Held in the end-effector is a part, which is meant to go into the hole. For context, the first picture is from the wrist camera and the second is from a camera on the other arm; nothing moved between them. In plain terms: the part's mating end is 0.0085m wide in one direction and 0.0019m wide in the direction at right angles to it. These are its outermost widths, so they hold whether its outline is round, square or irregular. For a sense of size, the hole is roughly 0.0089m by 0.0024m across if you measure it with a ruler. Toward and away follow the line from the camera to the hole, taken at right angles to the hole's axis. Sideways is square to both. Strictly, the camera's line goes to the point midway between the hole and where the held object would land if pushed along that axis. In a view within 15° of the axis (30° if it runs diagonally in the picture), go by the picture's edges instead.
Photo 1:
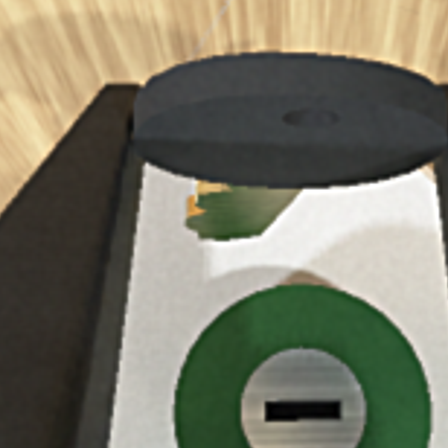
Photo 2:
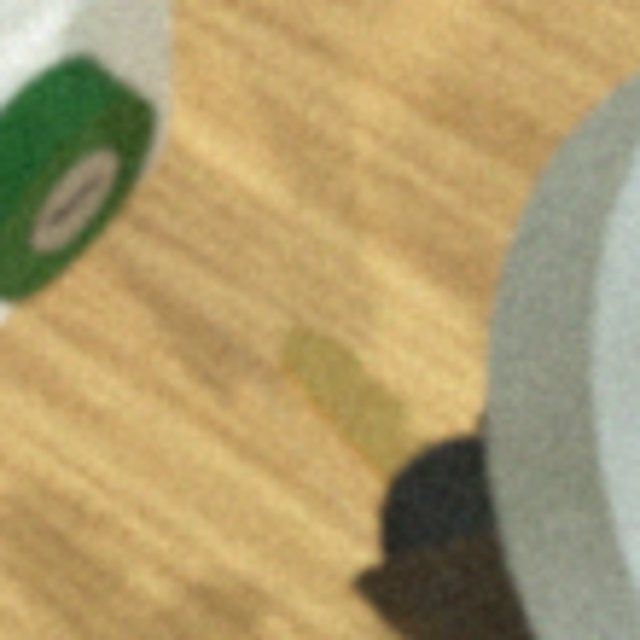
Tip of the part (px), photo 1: (212, 231)
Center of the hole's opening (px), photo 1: (303, 410)
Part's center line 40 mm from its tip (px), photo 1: (311, 99)
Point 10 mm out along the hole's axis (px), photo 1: (309, 398)
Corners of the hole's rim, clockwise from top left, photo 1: (264, 401), (341, 399), (342, 420), (265, 421)
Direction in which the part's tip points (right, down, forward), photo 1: [-0.23, 0.29, 0.93]
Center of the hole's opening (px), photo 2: (74, 201)
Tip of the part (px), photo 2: (290, 329)
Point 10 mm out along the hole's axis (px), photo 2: (136, 250)
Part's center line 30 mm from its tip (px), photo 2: (459, 509)
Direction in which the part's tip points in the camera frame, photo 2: [-0.62, -0.55, 0.56]
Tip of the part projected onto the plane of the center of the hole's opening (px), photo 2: (132, 204)
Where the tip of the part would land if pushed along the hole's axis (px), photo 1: (213, 290)

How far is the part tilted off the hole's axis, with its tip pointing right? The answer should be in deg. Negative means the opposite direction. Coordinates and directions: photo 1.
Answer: -10

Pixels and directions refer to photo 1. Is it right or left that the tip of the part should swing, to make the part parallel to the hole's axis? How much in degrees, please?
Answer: Right, 10°

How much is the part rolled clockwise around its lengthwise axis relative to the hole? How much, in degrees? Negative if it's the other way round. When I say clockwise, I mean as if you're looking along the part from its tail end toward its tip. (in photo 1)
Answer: 2

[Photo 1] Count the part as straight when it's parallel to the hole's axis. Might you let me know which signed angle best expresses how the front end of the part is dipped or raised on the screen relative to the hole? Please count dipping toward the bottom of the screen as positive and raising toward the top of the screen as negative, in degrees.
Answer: -3°

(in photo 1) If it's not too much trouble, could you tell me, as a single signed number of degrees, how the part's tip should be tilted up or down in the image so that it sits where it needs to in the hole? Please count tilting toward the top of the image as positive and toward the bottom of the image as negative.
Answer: -3°

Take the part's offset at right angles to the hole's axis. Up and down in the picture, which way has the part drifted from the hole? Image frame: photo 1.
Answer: Up

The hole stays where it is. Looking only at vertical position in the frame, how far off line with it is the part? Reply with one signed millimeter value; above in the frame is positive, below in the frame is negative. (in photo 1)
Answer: +14.1 mm

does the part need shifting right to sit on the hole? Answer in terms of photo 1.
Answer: yes

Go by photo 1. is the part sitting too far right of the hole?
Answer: no
